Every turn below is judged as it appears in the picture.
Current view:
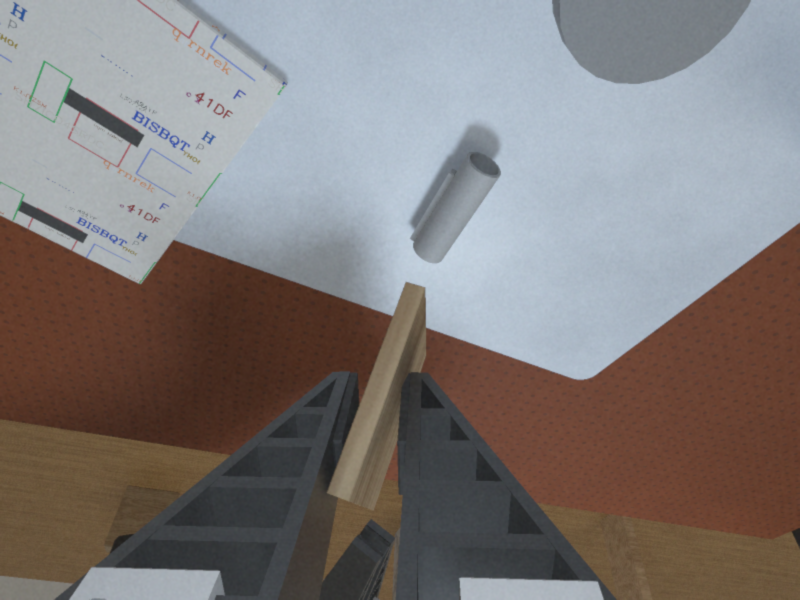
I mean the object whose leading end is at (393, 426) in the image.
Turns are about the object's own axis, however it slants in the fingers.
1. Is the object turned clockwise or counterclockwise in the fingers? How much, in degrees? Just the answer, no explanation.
18° clockwise
